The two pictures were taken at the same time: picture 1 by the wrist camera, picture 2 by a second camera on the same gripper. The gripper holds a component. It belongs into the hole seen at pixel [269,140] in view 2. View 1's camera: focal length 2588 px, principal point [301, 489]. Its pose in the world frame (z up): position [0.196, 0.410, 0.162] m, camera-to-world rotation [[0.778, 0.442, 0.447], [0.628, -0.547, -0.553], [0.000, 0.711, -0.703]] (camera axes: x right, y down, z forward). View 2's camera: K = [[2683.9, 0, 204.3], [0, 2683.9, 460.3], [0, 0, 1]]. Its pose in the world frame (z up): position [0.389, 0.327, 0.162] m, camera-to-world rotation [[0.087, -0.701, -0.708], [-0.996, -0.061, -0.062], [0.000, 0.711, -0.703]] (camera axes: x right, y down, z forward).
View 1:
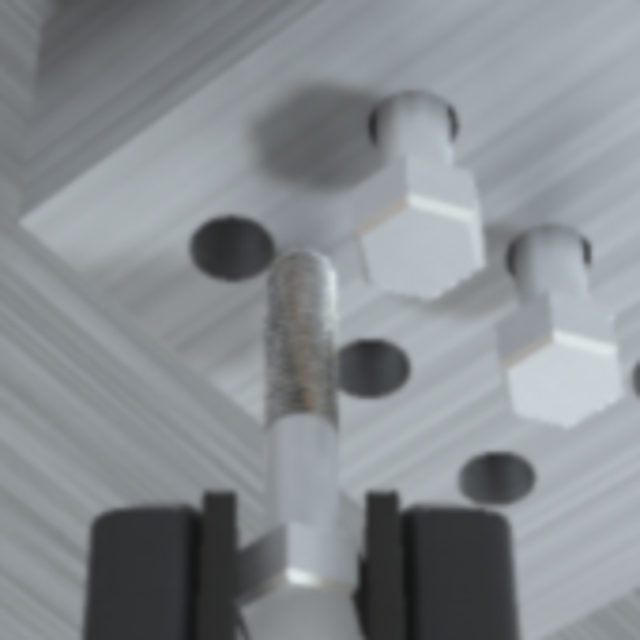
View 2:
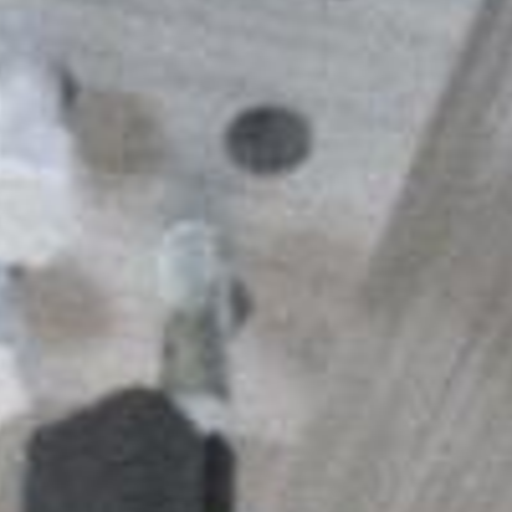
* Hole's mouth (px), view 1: [369, 369]
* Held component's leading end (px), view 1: [301, 274]
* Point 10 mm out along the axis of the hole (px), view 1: [372, 466]
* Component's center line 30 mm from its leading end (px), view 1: [301, 590]
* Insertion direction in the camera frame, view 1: [0.00, -0.71, 0.70]
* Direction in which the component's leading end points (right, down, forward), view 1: [0.00, -0.71, 0.70]
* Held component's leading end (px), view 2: [197, 248]
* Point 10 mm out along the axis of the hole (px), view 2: [272, 240]
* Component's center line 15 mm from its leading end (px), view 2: [196, 402]
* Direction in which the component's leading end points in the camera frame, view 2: [0.00, -0.71, 0.70]
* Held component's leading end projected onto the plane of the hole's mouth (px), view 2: [197, 247]
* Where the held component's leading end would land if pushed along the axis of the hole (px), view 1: [301, 273]
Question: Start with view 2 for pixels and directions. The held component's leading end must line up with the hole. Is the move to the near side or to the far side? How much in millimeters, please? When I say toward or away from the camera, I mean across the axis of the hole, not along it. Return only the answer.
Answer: Near side, 9.1 mm
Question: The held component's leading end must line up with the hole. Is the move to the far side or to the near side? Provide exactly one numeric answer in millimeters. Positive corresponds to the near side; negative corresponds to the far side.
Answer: +9.1
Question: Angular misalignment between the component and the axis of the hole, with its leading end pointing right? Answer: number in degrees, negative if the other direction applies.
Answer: 0
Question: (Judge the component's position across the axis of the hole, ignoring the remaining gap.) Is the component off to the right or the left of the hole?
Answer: It's off to the left.
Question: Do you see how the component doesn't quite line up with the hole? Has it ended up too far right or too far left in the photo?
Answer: It's ended up too far left.
